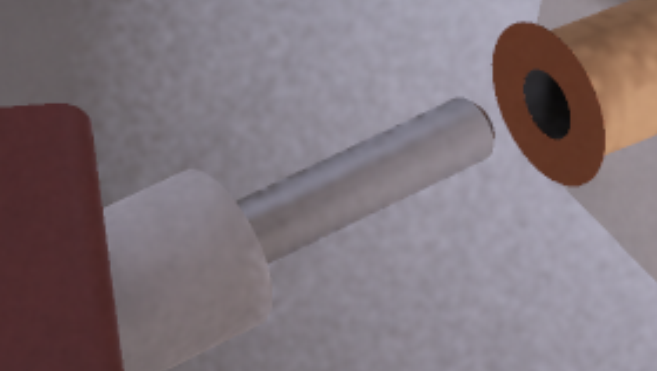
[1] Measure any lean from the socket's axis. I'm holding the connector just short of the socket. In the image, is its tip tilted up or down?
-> Up
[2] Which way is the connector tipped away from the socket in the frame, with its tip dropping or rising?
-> rising
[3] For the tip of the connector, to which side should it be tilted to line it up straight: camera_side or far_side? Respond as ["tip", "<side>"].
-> ["tip", "camera_side"]
